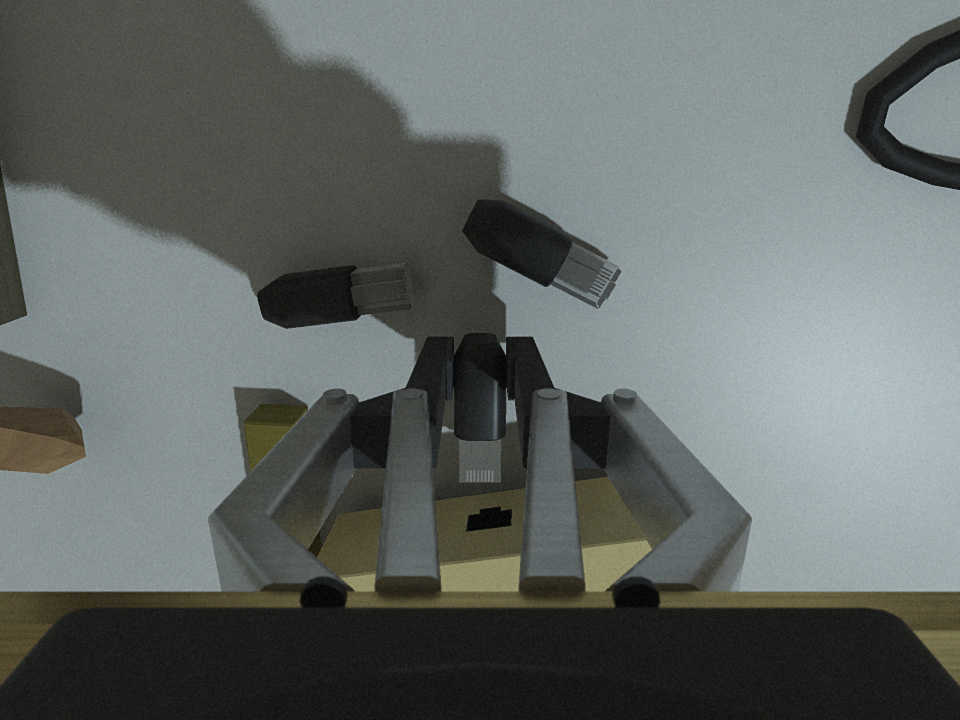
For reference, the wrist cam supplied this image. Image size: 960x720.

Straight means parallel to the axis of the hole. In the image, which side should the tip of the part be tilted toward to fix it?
Right
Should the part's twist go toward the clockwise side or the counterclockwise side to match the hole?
clockwise
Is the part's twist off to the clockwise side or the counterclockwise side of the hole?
counterclockwise
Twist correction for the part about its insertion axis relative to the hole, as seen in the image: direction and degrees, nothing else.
clockwise 4°
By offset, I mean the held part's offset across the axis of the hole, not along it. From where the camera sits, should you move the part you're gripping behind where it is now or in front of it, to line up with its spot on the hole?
In front
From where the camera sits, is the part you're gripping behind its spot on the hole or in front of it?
Behind
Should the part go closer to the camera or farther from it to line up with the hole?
Closer
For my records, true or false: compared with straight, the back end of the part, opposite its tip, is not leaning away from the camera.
True
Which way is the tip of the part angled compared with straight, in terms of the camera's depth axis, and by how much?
Away from the camera, 3°
